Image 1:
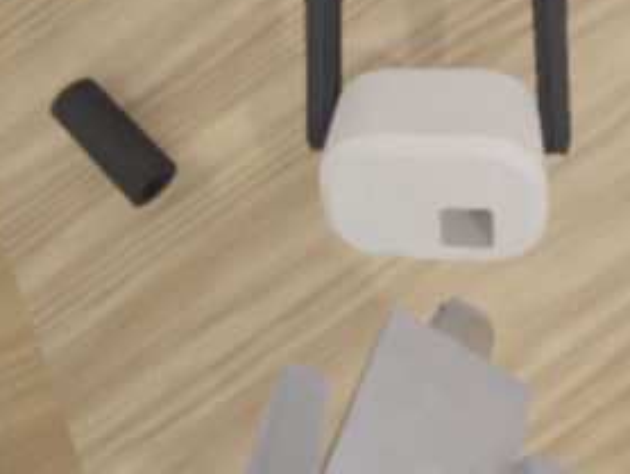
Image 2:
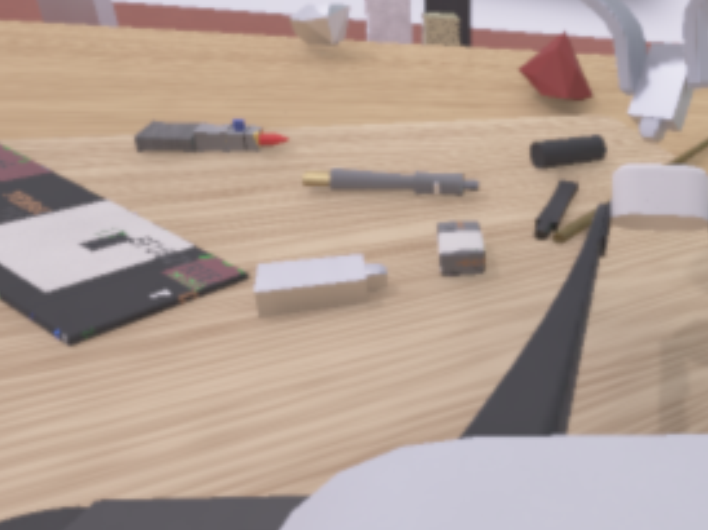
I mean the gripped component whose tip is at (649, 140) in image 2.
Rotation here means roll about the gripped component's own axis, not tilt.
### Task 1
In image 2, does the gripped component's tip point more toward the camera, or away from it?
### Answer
Toward
